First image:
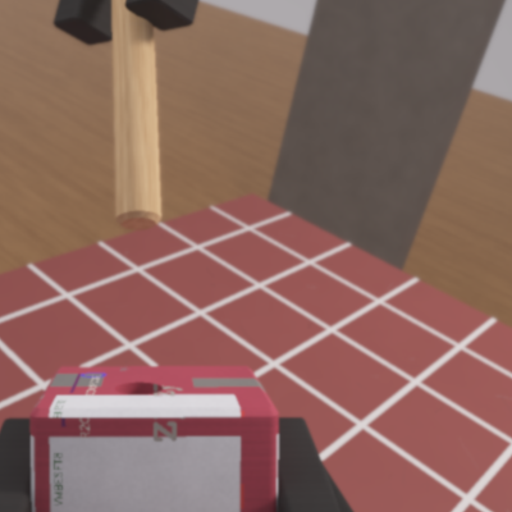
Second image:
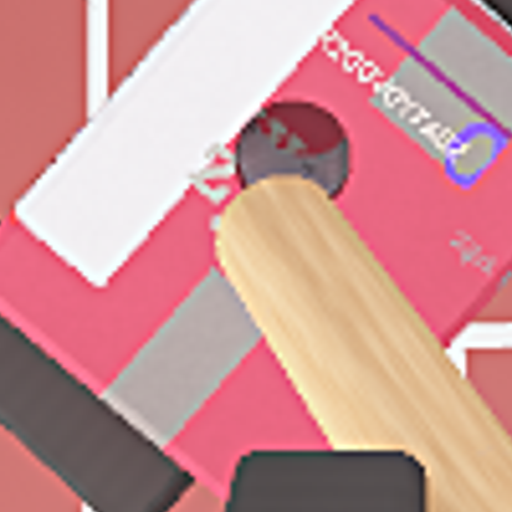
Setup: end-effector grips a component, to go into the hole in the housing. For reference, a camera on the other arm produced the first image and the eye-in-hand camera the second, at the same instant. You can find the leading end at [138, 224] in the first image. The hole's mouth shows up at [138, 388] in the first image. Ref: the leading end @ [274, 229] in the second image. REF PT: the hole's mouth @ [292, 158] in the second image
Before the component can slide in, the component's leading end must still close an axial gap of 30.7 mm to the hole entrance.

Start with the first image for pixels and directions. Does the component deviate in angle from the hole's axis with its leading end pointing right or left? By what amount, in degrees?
1.3 degrees right
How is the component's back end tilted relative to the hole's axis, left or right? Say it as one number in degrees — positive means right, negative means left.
-1.3
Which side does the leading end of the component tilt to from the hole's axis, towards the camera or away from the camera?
towards
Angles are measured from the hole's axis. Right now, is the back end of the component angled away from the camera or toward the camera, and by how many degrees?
Away from the camera, 21.9 degrees
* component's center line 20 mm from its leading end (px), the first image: [135, 126]
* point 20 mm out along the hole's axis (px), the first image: [138, 282]
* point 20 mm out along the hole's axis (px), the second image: [282, 201]
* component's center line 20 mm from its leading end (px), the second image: [362, 358]
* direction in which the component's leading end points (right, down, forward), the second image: [-0.36, -0.25, 0.90]
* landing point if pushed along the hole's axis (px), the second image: [292, 159]
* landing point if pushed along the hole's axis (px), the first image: [139, 388]
